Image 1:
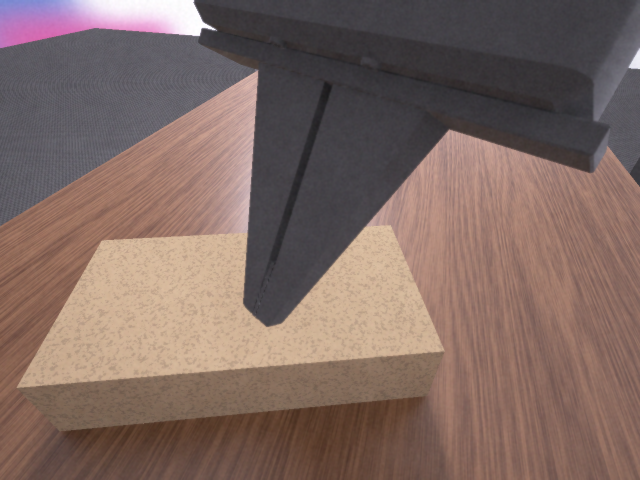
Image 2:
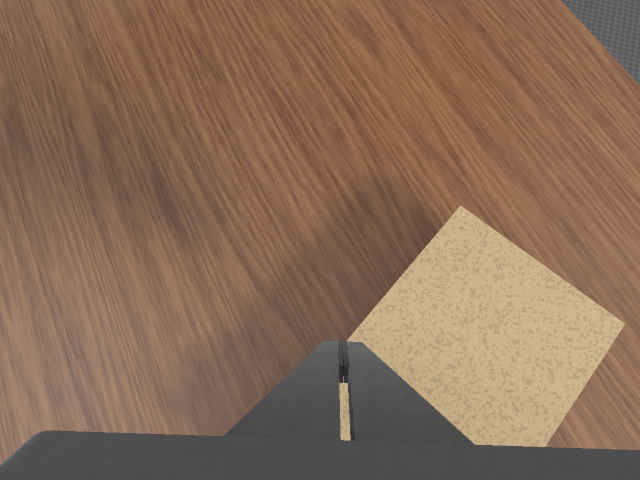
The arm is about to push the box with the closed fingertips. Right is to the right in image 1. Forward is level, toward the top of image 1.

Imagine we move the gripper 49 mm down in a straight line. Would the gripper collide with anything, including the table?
Yes
